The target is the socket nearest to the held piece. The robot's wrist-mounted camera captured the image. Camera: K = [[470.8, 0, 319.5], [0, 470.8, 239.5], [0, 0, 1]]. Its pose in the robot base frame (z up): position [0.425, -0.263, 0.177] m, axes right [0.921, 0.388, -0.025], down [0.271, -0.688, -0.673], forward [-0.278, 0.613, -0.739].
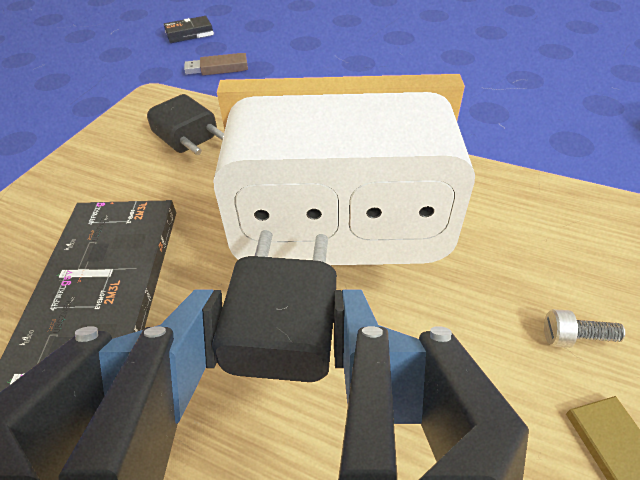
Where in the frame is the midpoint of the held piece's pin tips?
[294, 235]
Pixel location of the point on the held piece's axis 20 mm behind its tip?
[285, 281]
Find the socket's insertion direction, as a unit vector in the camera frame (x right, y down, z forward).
[0.00, -0.74, 0.67]
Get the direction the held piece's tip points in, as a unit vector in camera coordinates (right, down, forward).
[0.10, -0.72, 0.68]
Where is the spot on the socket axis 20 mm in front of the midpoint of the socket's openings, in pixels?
[285, 256]
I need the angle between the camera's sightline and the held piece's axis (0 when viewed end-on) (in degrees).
46.7
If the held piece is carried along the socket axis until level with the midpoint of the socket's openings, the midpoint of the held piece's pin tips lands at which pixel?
[295, 209]
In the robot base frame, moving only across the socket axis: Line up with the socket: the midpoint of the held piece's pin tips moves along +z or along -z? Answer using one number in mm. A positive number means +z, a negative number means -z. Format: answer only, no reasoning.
-2.7
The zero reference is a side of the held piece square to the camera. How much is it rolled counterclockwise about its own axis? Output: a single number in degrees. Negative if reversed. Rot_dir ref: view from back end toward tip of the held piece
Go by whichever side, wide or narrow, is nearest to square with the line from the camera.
9.6
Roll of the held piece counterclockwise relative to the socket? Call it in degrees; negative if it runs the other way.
-1.4
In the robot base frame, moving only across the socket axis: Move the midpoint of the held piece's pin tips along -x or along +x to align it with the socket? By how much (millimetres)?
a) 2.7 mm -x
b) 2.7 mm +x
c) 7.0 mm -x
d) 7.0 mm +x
a
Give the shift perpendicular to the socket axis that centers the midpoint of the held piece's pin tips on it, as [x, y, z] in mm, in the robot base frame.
[-2.7, -1.1, -2.7]
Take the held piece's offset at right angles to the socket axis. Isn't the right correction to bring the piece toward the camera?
No
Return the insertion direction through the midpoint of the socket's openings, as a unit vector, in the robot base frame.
[-0.39, 0.92, 0.00]
